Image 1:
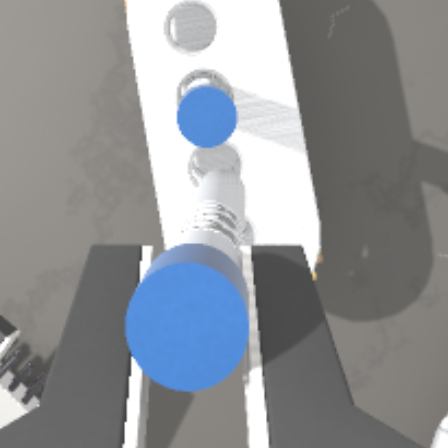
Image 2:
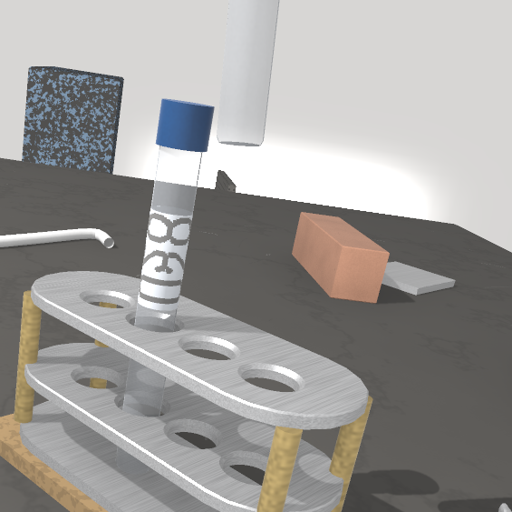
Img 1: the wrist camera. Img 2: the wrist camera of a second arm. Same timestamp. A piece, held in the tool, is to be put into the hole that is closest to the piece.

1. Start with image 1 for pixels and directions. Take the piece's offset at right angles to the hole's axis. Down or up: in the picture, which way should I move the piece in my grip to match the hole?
down
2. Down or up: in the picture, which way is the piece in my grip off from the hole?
up
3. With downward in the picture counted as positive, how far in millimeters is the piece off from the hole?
-1.9 mm
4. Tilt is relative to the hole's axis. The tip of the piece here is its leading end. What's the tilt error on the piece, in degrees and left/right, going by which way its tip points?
3.7° right
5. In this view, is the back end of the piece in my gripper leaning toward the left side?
Yes
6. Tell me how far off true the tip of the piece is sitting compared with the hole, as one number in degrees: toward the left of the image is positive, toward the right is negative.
-3.7°
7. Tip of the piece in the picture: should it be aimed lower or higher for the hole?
higher
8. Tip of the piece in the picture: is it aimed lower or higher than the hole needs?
lower
